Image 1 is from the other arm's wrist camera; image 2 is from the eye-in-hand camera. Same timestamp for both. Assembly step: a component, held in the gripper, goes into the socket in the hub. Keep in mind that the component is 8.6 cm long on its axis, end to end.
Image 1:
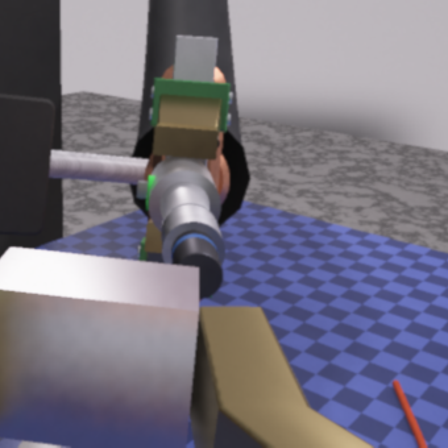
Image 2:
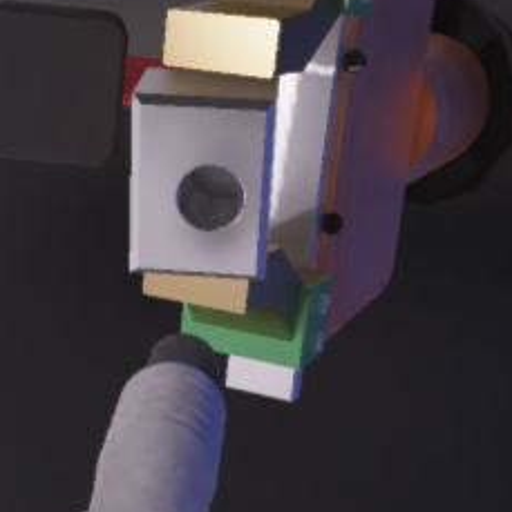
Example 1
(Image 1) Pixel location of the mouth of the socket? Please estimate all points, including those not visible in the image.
(104,330)
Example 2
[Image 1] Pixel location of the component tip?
(198,276)
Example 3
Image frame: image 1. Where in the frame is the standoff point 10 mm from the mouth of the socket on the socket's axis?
(111,307)
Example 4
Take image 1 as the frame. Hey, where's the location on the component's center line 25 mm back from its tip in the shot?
(191,240)
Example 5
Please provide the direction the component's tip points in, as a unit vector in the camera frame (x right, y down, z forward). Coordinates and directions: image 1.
[-0.07, 0.15, -0.99]
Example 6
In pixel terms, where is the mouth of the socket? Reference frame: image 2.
(210,198)
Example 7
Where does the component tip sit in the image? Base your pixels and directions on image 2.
(183,364)
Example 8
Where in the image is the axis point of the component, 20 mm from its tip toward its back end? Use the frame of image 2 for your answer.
(169,424)
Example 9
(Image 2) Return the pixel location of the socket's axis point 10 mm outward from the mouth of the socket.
(204,219)
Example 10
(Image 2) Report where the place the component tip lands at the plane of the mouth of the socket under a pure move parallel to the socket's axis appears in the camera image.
(202,286)
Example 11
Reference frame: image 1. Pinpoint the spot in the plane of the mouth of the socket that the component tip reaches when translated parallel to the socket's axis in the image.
(199,338)
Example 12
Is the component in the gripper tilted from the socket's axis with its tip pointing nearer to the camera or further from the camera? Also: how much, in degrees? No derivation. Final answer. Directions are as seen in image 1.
Nearer, 0.9°
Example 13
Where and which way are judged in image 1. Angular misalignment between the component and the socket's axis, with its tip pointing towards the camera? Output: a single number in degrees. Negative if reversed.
+0.9
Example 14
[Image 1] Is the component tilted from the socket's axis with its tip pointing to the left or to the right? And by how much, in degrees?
Right, 3.6°
